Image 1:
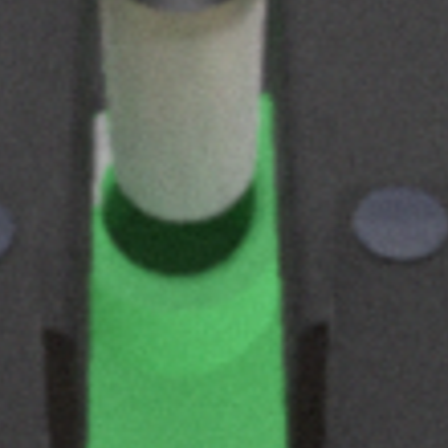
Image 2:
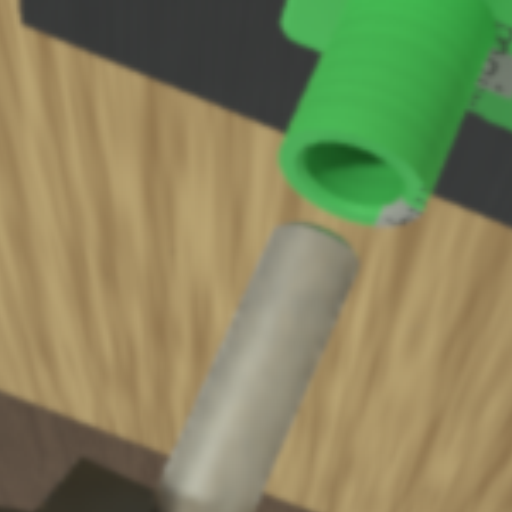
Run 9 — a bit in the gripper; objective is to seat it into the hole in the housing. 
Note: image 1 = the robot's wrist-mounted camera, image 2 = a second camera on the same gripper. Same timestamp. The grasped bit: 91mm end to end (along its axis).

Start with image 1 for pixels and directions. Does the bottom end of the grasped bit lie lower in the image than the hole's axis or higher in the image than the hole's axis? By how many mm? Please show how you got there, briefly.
Leading end at x=183, y=157, hole at x=177, y=197
Gap along the axis ≈ 8.9 mm
Pushed straight in, it lands at x=183, y=187
Its miss has a component of 9.9 px up in the image
Scale that way ≈ 12.09 px/mm
Offset = 9.9 / 12.09 = 0.8 mm
Answer: 0.8 mm higher
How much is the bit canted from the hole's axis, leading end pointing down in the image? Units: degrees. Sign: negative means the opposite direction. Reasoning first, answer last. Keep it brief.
Leading end at x=183, y=157
20 mm back along its center line: x=182, y=56
If it were straight, that would be at x=185, y=80
The difference has a component of 24.6 px up in the image
At about 13.52 px/mm, that's 24.6 / 13.52 = 1.8 mm
Its rear end leans asin(1.8 / 20) = 5° that way, so its leading end points down in the image
Answer: 5
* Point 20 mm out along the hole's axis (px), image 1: x=178, y=127
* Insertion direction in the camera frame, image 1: [-0.06, 0.38, 0.92]
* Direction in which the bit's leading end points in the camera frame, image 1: [-0.05, 0.46, 0.89]
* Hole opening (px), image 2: x=351, y=179
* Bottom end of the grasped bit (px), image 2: x=319, y=242
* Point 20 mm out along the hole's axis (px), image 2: x=290, y=319
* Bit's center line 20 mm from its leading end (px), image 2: x=253, y=390
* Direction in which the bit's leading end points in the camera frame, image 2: [0.40, -0.89, 0.22]
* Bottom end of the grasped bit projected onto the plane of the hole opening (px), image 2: x=345, y=181
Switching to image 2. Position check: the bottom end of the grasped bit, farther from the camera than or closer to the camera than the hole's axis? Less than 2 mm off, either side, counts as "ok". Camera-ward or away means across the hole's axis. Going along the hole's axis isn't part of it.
ok
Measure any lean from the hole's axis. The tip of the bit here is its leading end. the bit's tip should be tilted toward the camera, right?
no
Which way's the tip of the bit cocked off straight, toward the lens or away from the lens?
Toward
